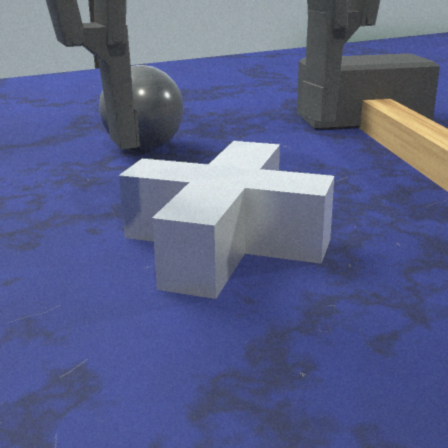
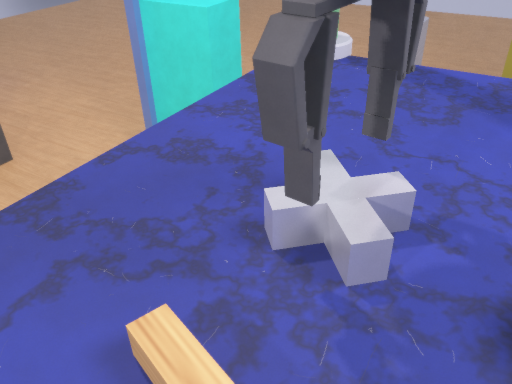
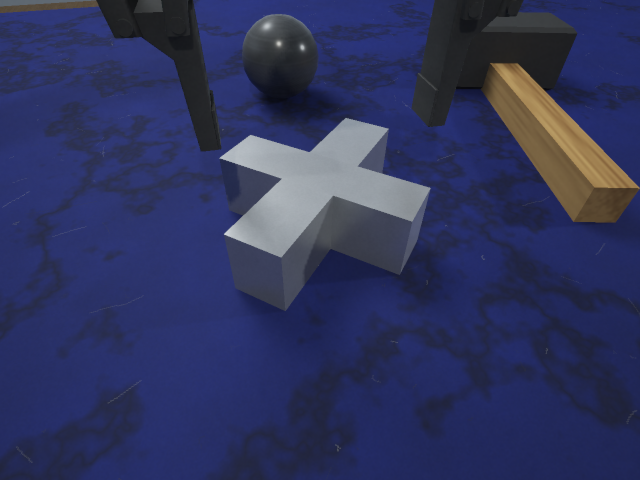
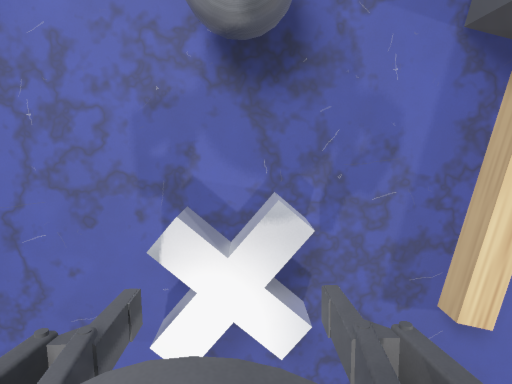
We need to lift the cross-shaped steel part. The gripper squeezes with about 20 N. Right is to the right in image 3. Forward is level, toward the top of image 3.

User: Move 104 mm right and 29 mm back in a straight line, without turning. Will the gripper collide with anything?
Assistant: No
